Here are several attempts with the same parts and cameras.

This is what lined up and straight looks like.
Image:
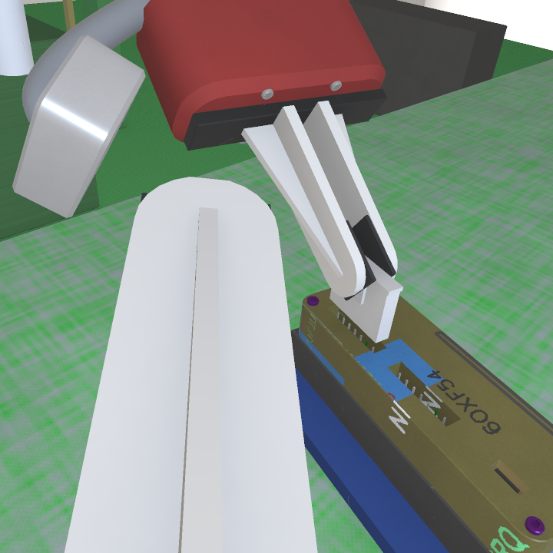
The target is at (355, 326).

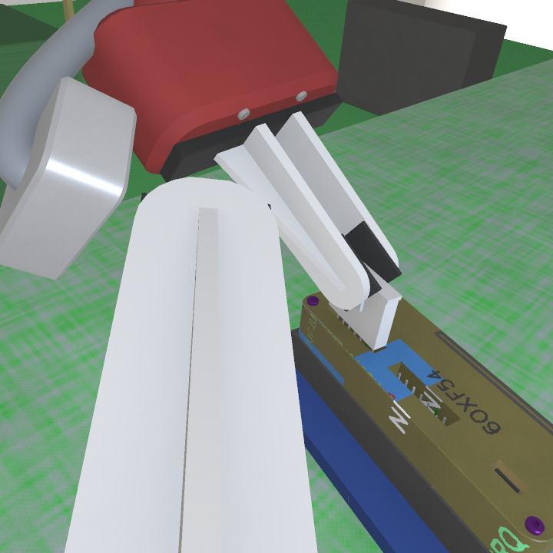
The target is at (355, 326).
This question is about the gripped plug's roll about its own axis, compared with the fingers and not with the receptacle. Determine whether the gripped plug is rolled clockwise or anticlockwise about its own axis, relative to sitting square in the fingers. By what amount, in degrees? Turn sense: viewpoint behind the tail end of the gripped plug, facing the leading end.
Clockwise, 16.6 degrees
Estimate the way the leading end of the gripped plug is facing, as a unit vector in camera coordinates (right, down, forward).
[-0.09, 0.80, 0.60]

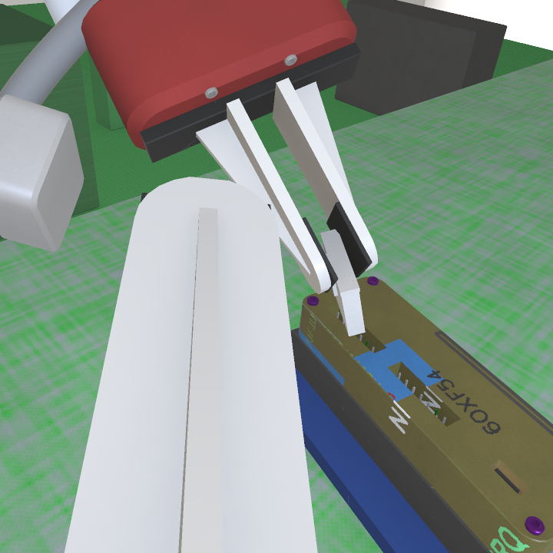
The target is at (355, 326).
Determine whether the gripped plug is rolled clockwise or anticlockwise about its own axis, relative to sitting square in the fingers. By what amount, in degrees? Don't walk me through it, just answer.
Clockwise, 15.2 degrees
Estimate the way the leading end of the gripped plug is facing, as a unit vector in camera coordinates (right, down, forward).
[0.20, 0.68, 0.70]

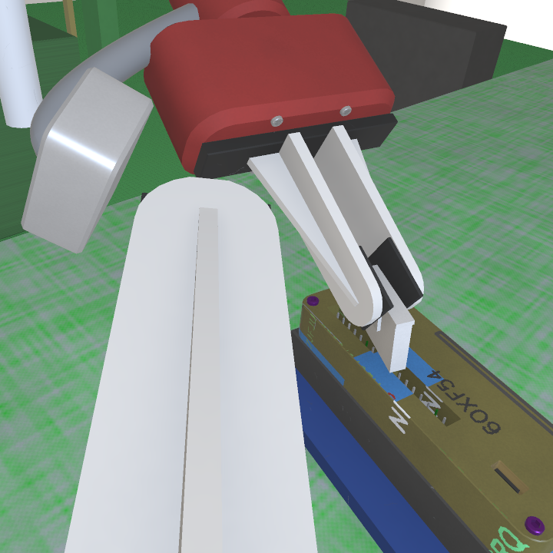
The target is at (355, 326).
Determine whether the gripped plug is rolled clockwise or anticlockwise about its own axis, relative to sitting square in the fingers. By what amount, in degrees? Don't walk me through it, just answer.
Clockwise, 15.7 degrees
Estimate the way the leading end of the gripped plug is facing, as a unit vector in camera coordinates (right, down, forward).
[0.05, 0.77, 0.64]

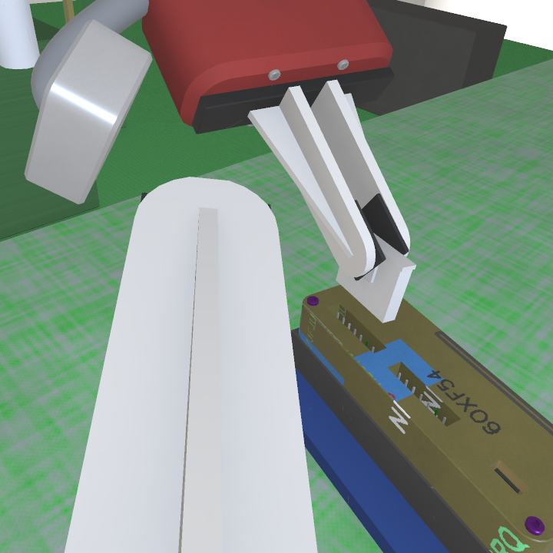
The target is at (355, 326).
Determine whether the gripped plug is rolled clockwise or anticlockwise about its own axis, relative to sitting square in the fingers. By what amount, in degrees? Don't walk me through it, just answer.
0.0 degrees
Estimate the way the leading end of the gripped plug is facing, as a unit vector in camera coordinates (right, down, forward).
[-0.17, 0.83, 0.52]

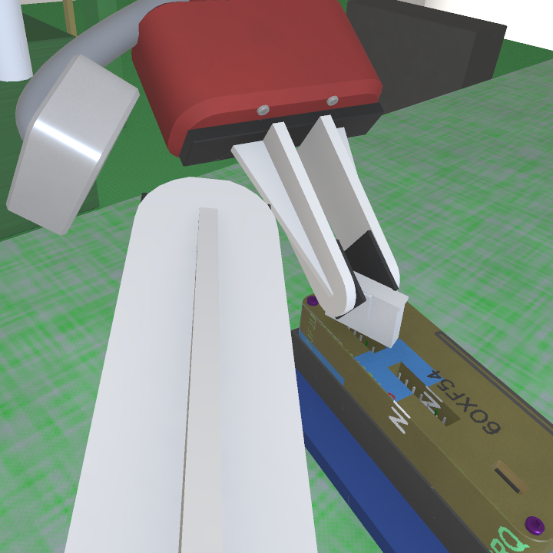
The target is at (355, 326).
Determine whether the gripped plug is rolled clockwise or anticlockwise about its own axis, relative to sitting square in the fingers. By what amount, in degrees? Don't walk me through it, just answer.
Anticlockwise, 23.9 degrees
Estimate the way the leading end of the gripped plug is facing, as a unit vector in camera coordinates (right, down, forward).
[0.04, 0.68, 0.73]

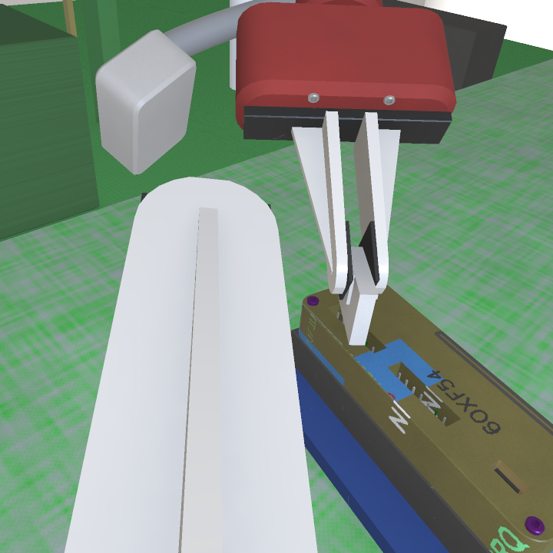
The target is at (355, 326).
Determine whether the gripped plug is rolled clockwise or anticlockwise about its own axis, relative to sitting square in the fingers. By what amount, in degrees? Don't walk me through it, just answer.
0.0 degrees
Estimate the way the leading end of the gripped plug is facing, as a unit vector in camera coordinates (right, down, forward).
[-0.08, 0.81, 0.58]

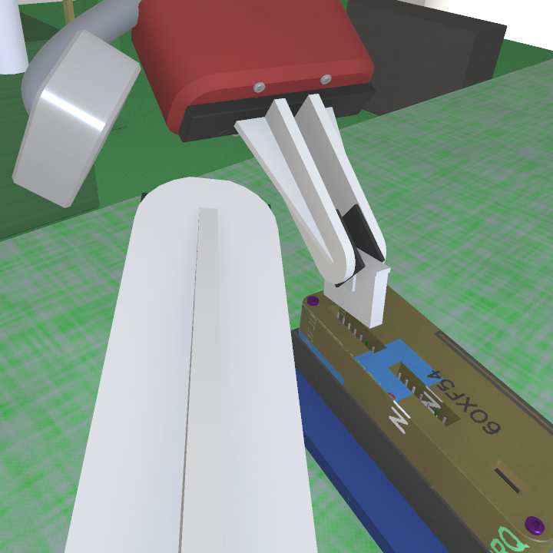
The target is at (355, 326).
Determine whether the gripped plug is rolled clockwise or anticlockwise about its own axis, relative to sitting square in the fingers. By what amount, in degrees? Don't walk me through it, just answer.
0.0 degrees
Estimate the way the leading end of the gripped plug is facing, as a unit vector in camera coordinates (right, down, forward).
[-0.01, 0.88, 0.48]
